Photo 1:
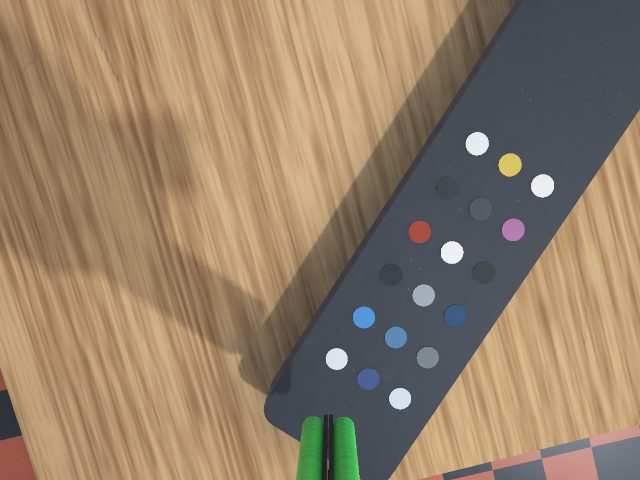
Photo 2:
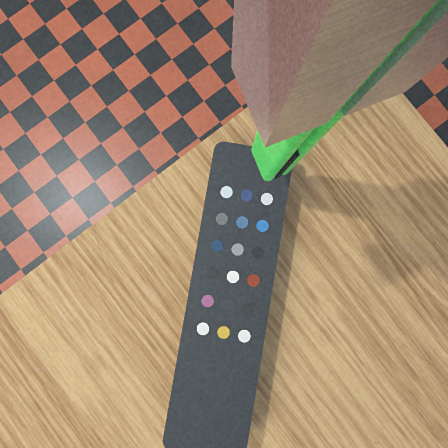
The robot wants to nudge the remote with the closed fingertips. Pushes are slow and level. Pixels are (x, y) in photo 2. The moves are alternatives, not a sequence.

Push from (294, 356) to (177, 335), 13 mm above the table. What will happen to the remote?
It slides, and turns clockwise by about 35° (seen from above).

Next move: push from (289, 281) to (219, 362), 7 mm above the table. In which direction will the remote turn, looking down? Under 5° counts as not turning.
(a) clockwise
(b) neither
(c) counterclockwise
a

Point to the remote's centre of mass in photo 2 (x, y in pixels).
(229, 294)
